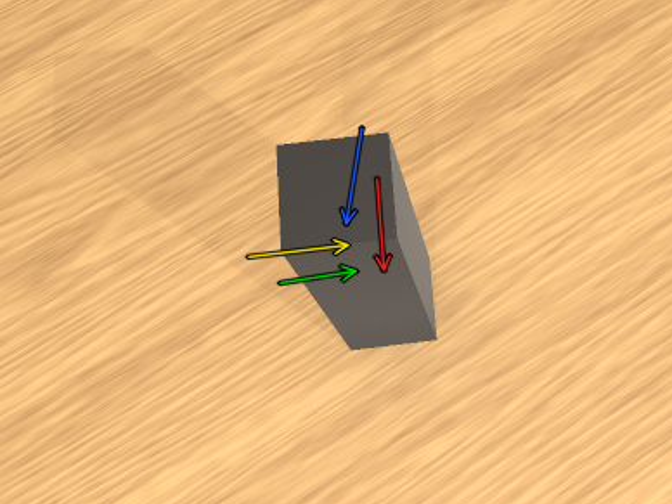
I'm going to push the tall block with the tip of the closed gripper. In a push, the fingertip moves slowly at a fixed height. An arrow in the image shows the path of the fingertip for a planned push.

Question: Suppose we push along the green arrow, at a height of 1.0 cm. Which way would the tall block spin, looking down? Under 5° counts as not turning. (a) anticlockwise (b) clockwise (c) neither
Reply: b
